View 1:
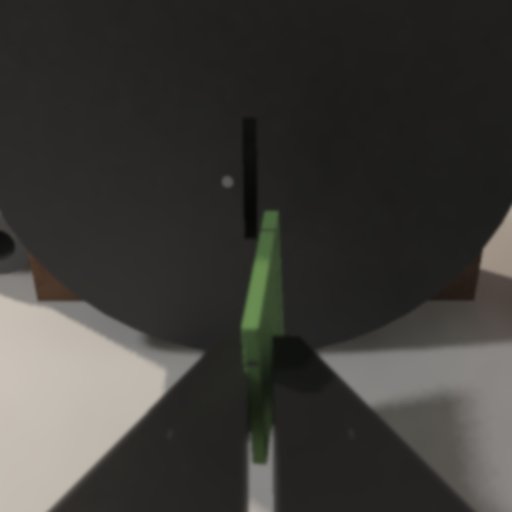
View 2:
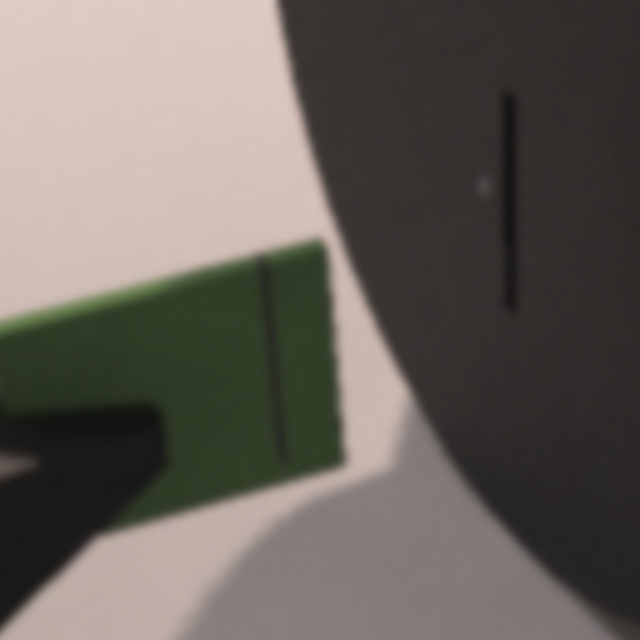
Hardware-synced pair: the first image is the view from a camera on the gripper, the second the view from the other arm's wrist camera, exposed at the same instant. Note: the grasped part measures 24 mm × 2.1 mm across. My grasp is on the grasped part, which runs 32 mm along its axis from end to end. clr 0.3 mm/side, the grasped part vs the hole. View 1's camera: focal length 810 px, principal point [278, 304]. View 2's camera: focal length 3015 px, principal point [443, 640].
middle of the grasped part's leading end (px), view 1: [274, 274]
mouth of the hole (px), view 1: [250, 181]
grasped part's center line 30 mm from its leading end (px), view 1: [256, 391]
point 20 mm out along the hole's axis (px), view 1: [248, 234]
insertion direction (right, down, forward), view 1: [-0.02, -0.56, 0.83]
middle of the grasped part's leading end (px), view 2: [335, 354]
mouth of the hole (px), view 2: [509, 205]
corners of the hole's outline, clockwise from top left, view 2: [501, 85], [516, 97], [517, 319], [504, 306]
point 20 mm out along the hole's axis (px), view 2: [323, 266]
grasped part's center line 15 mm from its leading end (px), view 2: [183, 395]
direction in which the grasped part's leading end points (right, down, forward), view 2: [0.91, -0.28, 0.30]
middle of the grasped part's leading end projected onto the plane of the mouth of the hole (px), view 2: [533, 286]
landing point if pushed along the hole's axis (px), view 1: [273, 214]

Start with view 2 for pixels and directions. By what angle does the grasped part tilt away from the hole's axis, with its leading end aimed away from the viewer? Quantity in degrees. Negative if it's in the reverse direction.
-5

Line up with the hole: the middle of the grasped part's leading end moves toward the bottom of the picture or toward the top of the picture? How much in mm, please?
up, 8.0 mm

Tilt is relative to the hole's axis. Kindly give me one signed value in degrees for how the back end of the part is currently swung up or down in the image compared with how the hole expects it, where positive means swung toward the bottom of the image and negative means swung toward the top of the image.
-3°

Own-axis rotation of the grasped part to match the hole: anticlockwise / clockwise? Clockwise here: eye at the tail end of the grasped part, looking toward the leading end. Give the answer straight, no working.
clockwise

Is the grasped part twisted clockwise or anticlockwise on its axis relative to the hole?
anticlockwise

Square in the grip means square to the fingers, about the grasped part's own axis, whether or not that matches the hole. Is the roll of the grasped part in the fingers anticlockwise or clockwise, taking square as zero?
anticlockwise

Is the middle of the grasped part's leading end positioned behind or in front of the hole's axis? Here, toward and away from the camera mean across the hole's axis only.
behind

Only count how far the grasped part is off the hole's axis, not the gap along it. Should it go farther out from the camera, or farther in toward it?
Farther in toward the camera, 0.6 mm.

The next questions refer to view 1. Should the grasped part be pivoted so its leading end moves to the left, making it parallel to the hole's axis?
yes

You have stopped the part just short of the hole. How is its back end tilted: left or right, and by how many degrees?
Left, 6°
